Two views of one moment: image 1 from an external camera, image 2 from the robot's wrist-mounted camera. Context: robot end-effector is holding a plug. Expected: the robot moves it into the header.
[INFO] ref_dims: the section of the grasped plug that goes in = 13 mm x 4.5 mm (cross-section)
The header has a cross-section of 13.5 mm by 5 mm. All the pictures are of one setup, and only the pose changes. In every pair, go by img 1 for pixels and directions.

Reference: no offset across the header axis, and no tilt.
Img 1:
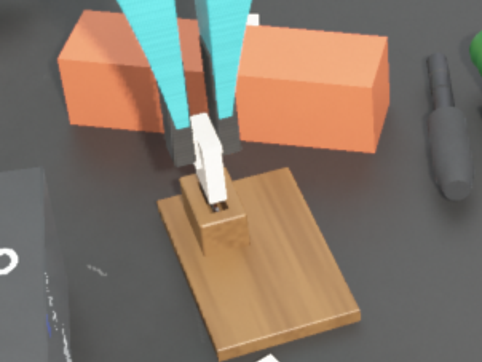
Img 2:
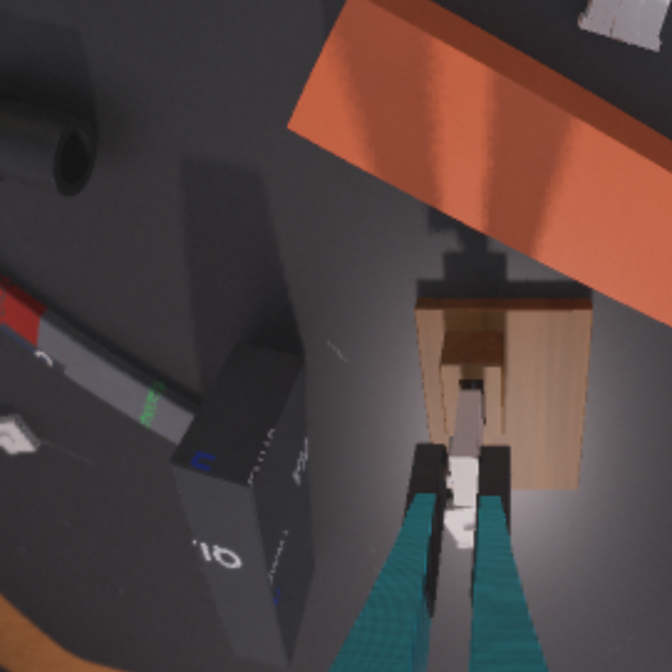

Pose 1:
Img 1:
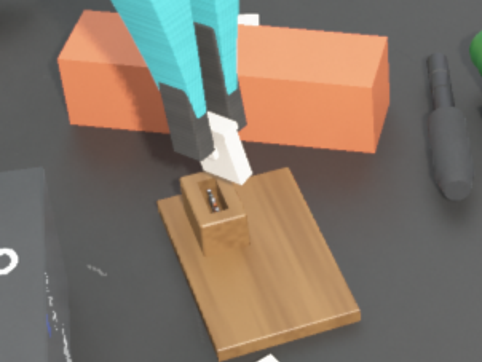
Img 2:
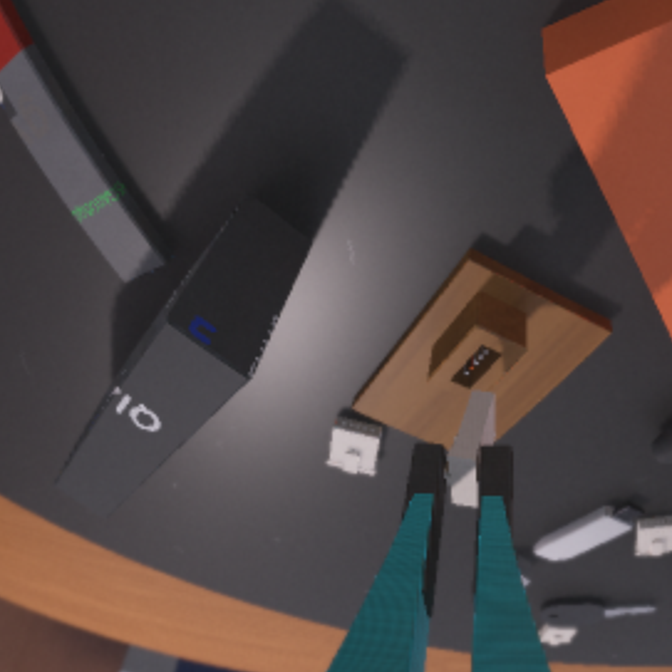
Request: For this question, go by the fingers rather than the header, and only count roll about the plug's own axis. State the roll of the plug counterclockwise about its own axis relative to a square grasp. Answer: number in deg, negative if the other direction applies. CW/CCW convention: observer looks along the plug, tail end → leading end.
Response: 0

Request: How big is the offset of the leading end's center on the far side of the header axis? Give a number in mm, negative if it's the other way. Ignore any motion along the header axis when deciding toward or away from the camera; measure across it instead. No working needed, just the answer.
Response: -1.7

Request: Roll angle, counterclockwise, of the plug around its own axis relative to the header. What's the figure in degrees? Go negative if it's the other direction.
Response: 34

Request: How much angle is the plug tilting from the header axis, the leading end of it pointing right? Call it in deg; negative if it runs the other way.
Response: 10

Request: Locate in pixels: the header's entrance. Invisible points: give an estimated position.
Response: (212, 195)

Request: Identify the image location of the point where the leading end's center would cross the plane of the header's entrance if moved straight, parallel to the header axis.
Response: (231, 197)

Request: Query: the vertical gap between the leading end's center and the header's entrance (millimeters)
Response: 8.7 mm

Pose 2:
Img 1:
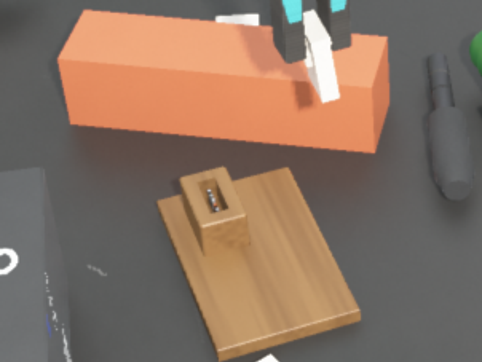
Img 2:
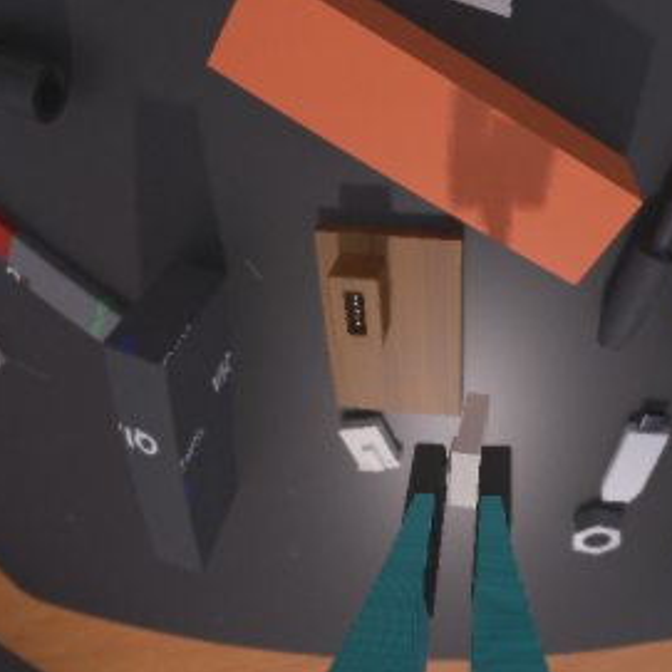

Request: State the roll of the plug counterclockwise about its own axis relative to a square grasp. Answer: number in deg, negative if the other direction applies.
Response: -5

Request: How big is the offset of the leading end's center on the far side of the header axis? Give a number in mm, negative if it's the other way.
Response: 4.5

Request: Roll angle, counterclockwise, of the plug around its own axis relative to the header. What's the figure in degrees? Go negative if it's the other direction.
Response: -2

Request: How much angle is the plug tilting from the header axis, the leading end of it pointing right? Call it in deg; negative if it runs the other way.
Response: 5

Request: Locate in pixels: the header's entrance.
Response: (212, 195)

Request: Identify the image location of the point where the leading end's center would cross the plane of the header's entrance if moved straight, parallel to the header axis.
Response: (330, 172)

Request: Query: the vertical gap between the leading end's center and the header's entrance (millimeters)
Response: 29.1 mm

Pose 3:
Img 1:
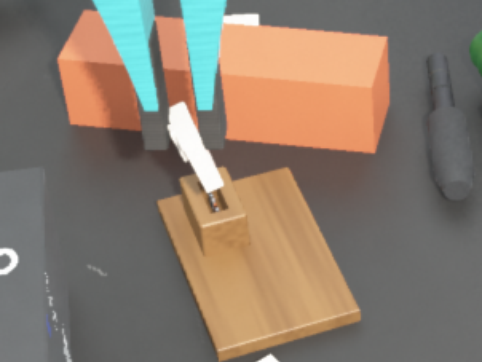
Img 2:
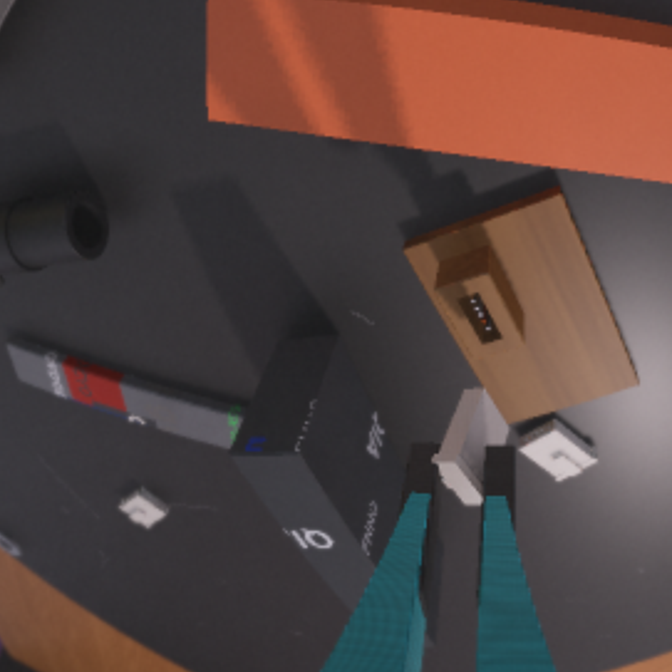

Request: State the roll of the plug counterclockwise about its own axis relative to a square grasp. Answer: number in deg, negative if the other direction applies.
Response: 22

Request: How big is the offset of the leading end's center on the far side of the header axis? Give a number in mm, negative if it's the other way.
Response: -10.6

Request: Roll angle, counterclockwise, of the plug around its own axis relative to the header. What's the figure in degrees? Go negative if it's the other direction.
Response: 0

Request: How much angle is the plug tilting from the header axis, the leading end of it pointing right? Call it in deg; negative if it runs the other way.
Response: 15

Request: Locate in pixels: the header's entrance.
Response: (212, 195)

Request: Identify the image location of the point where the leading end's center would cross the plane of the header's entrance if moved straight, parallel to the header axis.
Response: (215, 222)

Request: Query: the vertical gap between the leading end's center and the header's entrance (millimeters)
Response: 16.7 mm

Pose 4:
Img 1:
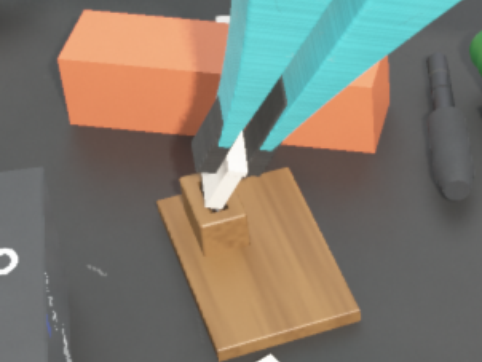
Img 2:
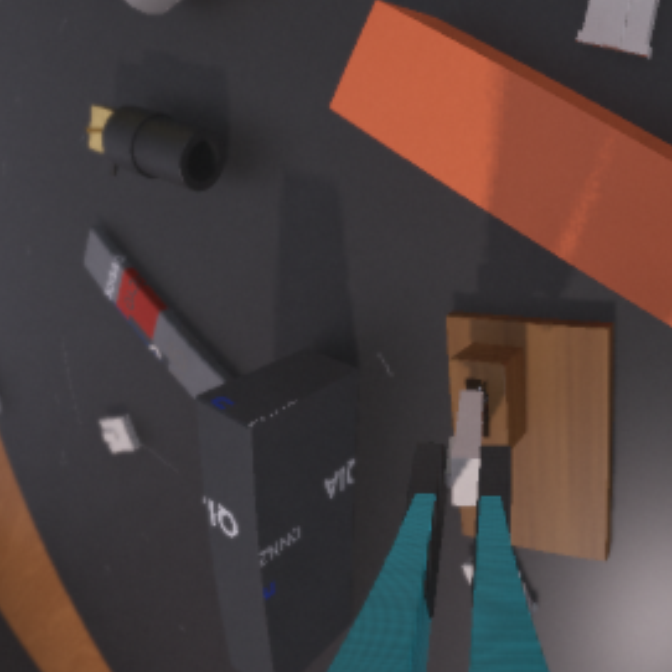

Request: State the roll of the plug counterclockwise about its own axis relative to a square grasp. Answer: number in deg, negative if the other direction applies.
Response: -3

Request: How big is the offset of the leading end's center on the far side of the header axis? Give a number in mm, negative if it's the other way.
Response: 0.1

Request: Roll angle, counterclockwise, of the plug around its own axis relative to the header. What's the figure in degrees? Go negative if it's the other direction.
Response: -9

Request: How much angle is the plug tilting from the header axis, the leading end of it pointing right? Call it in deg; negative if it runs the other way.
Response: -23

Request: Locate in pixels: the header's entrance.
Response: (212, 195)

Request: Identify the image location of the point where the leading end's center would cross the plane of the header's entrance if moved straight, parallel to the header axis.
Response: (212, 195)

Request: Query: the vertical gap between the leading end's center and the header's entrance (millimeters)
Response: 2.6 mm
